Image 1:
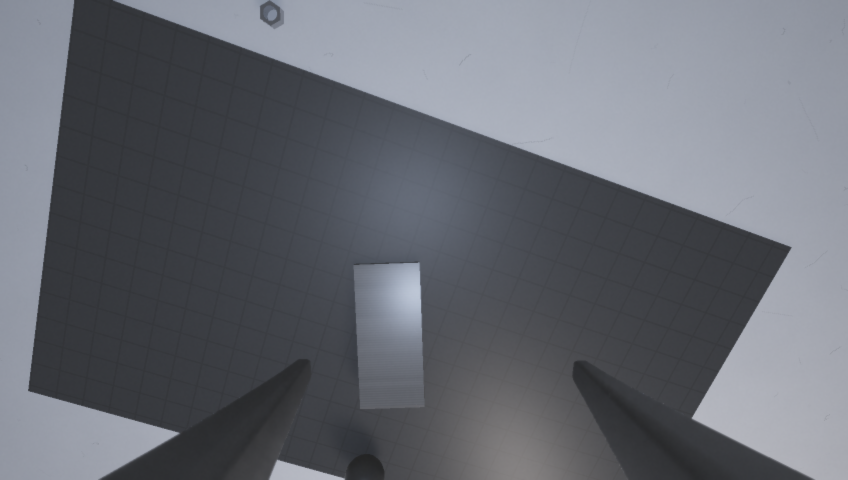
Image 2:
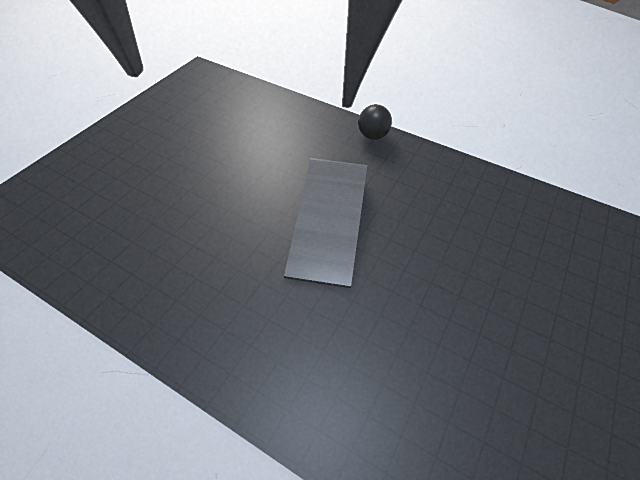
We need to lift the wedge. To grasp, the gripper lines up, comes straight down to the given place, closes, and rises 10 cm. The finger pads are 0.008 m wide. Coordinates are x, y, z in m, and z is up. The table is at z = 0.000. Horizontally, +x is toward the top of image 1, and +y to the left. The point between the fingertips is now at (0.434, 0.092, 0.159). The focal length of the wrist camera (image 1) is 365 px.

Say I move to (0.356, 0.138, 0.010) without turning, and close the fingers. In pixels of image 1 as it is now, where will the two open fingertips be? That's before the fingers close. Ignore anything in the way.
(316, 349) and (426, 350)

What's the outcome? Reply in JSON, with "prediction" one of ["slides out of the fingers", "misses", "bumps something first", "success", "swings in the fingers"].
{"prediction": "success"}

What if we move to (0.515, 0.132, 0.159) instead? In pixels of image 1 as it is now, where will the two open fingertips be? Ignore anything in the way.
(143, 100) and (454, 103)

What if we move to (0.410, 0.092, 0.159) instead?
(315, 430) and (566, 431)

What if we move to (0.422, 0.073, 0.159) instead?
(371, 399) and (627, 400)

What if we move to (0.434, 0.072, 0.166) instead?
(371, 379) and (647, 380)
